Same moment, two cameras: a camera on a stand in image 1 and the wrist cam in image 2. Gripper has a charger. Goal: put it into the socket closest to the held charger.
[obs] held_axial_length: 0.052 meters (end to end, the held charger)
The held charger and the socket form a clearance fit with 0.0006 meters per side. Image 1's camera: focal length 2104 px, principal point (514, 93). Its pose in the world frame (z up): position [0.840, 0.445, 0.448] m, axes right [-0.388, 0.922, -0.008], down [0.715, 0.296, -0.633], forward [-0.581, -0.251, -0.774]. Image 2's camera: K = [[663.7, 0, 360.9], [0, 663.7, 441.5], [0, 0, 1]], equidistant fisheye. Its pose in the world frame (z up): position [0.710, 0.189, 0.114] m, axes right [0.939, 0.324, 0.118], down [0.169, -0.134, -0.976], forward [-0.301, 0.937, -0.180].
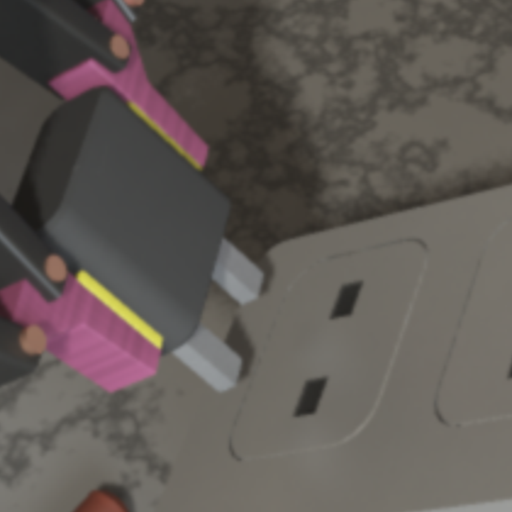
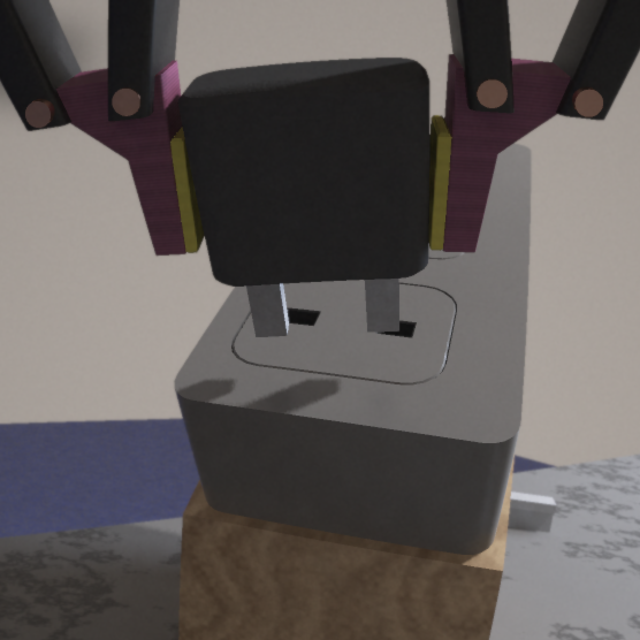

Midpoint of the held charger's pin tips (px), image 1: (243, 332)
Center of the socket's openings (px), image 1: (328, 347)
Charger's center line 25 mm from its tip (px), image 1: (153, 254)
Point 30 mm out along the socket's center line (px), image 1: (224, 253)
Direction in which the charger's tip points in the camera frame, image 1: [0.60, 0.63, 0.49]
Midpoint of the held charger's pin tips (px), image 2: (327, 329)
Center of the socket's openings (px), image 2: (347, 321)
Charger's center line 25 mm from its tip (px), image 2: (316, 218)
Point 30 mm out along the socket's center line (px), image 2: (343, 199)
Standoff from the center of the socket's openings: 8.6 mm
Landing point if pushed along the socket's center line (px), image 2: (329, 362)
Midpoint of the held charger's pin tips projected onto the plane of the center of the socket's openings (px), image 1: (272, 358)
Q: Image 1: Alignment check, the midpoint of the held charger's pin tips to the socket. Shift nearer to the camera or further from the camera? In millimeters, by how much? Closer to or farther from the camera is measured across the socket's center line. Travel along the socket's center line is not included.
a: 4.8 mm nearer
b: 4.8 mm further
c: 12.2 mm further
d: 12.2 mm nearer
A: d
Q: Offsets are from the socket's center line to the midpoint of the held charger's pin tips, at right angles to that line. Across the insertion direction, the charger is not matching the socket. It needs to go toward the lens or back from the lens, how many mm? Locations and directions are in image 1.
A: Toward the lens, 12.2 mm.
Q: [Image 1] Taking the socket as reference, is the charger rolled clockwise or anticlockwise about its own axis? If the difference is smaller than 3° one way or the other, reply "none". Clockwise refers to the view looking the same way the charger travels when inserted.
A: Anticlockwise
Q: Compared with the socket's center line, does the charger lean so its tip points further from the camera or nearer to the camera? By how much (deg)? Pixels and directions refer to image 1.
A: 3° nearer
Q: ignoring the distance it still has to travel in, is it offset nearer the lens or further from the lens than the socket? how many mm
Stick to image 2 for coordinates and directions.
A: nearer the lens, 14.3 mm
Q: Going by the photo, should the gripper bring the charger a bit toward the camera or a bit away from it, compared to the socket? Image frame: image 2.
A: A bit away from the camera, 14.3 mm.
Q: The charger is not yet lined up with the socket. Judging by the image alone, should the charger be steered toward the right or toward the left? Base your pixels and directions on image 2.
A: Toward the right
